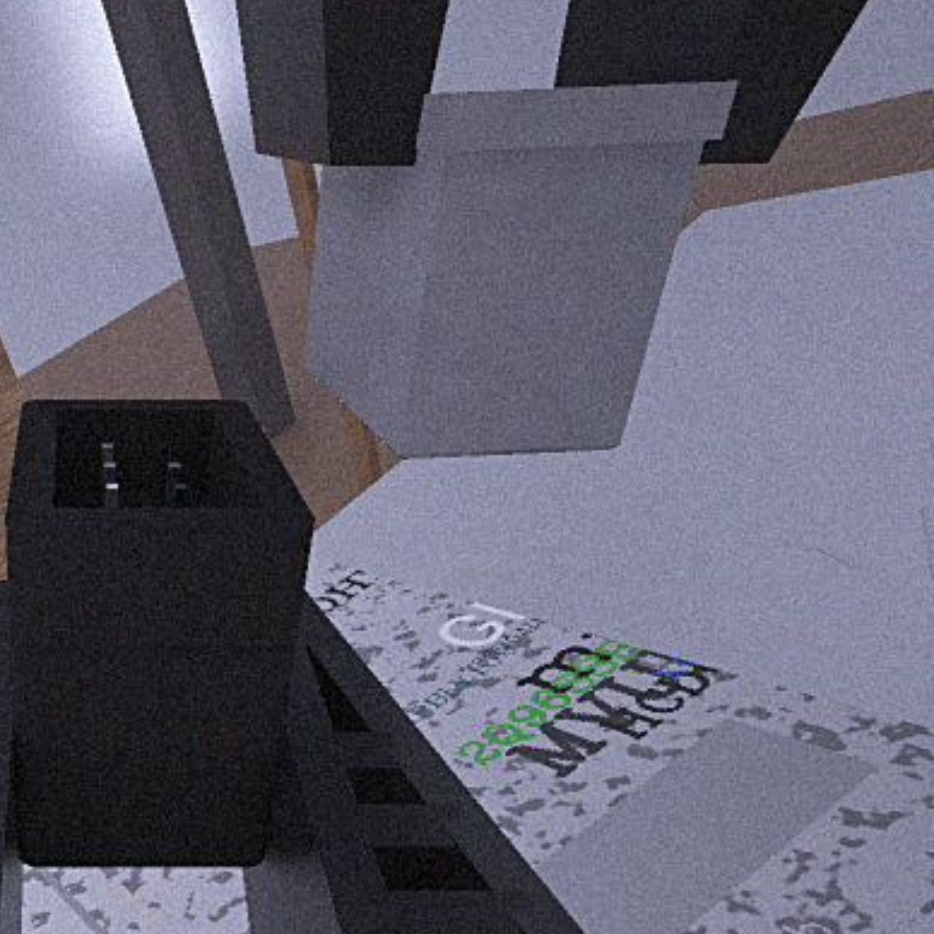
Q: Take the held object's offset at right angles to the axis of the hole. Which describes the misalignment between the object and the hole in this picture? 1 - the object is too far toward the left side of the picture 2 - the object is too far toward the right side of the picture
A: 2

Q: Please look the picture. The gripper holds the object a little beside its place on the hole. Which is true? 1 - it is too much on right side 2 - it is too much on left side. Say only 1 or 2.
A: 1

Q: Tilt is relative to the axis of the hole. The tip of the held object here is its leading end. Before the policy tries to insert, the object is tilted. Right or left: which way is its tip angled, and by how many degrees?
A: Right, 2 degrees

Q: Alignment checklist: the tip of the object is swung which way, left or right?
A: right
